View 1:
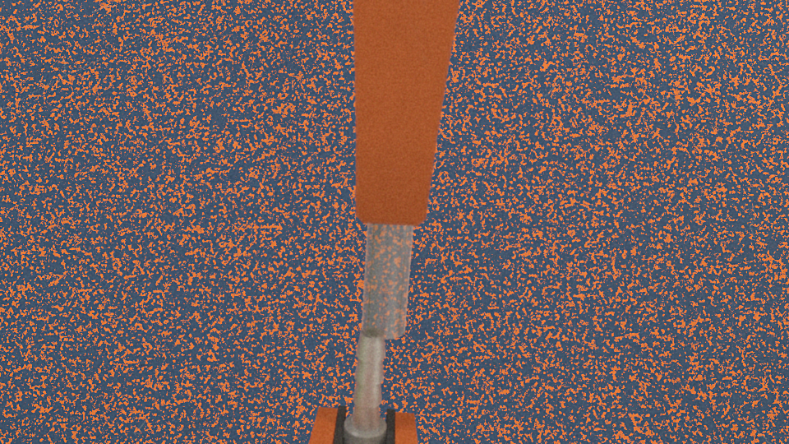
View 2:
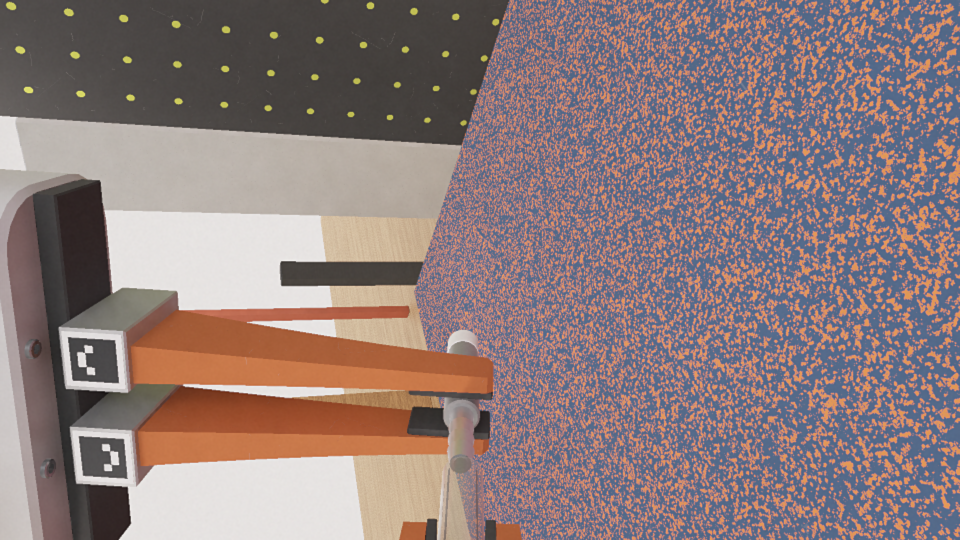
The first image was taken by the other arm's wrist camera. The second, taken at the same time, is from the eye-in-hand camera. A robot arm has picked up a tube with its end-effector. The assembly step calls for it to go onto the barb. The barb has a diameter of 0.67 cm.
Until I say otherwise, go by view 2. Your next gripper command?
Move the tube 0.6 mm left and 2.4 mm closer to the camera. Then guide it straight on.
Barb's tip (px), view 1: (372,332)
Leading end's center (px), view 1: (383,330)
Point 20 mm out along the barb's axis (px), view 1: (378,247)
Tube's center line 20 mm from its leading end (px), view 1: (389,245)
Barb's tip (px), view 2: (460,463)
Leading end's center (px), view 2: (462,473)
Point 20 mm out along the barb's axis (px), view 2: (459,514)
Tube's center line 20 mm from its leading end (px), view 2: (461,524)
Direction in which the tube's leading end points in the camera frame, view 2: [-0.01, -0.28, 0.96]
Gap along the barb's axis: 0.5 mm
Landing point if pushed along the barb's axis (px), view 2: (462,472)
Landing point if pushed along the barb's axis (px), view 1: (383,331)
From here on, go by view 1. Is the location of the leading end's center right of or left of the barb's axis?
Right
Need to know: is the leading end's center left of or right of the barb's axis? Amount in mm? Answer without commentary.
Right, 2.4 mm
